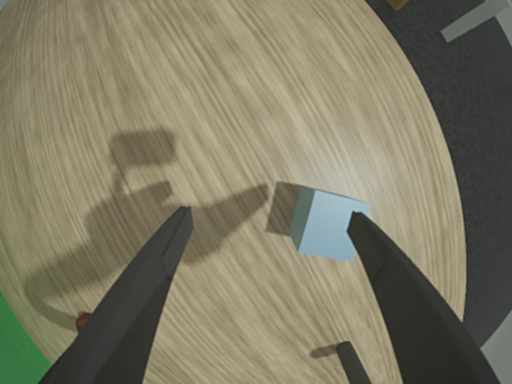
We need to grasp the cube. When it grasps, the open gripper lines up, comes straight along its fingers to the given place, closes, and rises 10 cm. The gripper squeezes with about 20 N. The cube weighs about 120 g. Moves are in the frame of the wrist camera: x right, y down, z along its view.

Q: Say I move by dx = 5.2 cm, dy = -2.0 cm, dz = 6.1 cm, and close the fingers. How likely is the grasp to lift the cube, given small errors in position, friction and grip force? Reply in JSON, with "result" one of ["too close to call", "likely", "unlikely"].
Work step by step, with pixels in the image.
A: Open fingertips: [276, 184] and [371, 188]
Their height above the table: 3.4 cm
Way in: clear.
The fingers overlap it by 2.2 cm from their tips.
Width at the pads: 5.1 cm
Once gripped, the pads press on it head-on.
Weight: about 120 g
Center of mass: [326, 220]
The pads can hold that.
Answer: {"result": "likely"}

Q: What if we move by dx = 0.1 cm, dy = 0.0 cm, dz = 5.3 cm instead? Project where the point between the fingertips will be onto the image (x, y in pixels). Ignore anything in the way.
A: [268, 211]

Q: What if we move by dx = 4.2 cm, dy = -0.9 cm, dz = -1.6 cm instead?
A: [357, 204]

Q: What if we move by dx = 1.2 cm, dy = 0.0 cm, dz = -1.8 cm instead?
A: [300, 225]

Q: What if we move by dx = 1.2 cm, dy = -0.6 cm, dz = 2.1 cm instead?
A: [289, 206]

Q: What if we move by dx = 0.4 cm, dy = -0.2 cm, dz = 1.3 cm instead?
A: [277, 214]

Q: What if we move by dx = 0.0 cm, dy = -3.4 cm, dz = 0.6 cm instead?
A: [272, 160]

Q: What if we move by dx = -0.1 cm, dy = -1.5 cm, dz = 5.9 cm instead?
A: [266, 192]

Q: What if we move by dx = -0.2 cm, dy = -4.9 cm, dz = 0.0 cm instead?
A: [268, 132]
